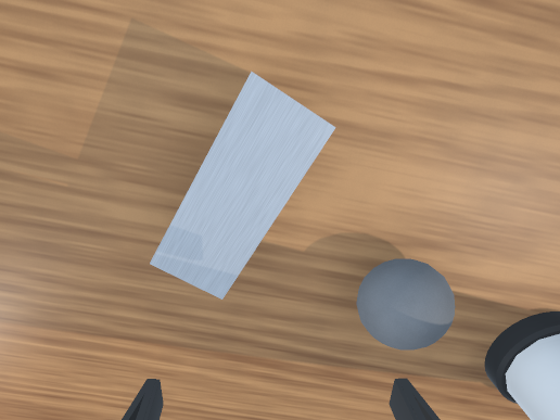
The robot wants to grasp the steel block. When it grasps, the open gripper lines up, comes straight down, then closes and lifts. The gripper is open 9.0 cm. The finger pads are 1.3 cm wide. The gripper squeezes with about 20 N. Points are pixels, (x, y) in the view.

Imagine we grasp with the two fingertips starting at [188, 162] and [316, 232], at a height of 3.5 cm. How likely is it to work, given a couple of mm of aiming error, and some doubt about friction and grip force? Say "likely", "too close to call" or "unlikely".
too close to call
